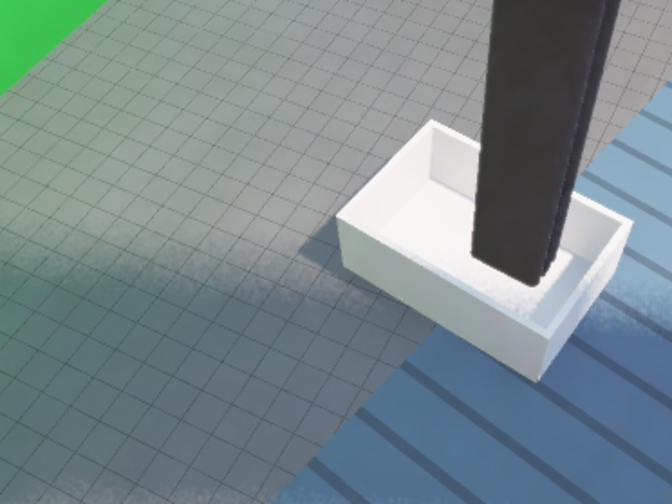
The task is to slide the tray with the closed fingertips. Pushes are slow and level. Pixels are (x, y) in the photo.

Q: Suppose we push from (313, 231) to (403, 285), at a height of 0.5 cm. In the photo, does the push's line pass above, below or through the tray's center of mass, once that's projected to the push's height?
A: Below it

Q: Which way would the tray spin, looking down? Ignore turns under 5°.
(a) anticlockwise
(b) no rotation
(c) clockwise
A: a
